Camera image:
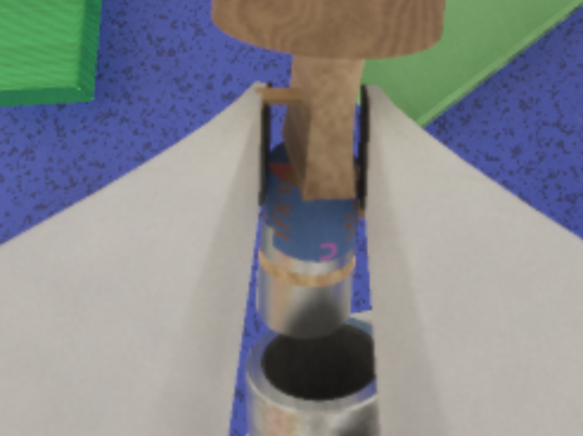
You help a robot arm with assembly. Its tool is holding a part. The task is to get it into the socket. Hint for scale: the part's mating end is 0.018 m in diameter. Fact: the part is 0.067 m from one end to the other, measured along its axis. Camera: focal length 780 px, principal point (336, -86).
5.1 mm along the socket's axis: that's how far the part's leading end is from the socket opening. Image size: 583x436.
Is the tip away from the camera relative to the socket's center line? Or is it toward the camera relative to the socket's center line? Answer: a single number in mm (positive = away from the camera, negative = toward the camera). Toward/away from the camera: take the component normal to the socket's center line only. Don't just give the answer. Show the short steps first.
Tip at (302, 307), socket at (322, 358)
Gap along the axis ≈ 5.1 mm
Pushed straight in, it lands at (303, 333)
Its miss has a component of 25.5 px away from the camera
Scale that way ≈ 3.43 px/mm
Offset = 25.5 / 3.43 = 7.4 mm
Answer: 7.4
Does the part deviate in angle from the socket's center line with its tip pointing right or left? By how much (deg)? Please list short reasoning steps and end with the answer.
Tip at (302, 307)
50 mm back along its center line: (324, 55)
If it were straight, that would be at (295, 48)
The difference has a component of 28.3 px right
At about 5.51 px/mm, that's 28.3 / 5.51 = 5.1 mm
Its back end leans asin(5.1 / 50) = 6° that way, so its tip points left
Answer: Left, 6°
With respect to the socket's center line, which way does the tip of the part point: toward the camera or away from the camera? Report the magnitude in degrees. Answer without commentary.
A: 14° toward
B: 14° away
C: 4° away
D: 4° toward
C
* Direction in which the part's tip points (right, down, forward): [-0.08, 0.98, 0.15]
